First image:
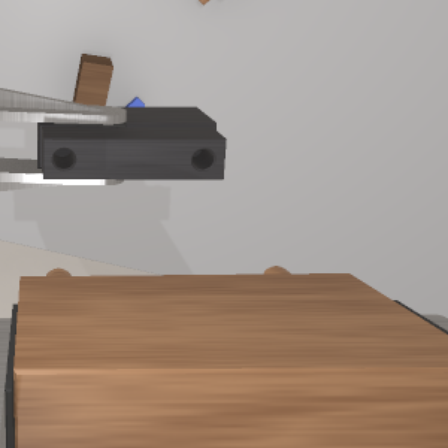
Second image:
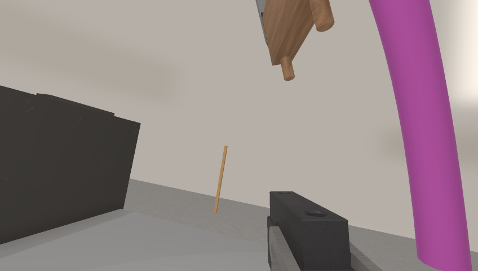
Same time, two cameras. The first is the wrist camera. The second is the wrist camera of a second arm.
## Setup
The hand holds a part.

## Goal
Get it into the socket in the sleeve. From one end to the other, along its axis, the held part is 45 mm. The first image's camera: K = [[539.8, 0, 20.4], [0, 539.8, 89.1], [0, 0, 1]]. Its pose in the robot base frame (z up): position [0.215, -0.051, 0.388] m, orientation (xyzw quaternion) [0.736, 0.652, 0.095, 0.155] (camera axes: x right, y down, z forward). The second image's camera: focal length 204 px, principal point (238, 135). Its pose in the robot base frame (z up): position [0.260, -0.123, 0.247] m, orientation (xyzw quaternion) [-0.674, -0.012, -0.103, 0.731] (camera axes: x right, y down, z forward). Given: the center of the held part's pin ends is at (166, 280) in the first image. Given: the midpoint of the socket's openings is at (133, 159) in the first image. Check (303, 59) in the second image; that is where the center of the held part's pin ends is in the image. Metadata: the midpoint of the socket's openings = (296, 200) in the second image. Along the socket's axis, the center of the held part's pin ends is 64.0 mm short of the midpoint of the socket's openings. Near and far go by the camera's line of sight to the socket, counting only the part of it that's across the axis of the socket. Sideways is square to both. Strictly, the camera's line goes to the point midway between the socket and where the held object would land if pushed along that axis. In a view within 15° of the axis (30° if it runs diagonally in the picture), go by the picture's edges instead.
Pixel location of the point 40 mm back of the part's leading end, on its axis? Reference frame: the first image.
(238, 392)
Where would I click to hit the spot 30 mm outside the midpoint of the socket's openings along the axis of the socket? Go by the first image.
(153, 196)
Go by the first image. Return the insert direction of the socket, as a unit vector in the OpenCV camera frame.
[0.02, -0.20, 0.98]
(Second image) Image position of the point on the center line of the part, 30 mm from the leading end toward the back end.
(289, 1)
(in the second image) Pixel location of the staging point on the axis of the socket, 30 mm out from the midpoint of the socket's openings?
(293, 133)
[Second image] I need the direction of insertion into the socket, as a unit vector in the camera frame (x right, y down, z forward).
[0.00, 0.99, -0.13]
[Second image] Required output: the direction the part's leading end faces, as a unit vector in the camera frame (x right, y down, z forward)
[0.18, 0.98, -0.12]
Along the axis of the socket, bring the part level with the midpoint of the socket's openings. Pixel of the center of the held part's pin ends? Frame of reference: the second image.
(310, 202)
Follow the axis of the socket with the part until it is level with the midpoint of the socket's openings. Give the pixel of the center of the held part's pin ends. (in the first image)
(119, 172)
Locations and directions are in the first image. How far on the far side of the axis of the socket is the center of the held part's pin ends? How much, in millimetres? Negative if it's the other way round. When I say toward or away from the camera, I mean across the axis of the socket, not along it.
2
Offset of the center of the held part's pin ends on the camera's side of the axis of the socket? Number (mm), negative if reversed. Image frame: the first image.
-2
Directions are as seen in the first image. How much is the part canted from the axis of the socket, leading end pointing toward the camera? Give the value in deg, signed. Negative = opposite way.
-9
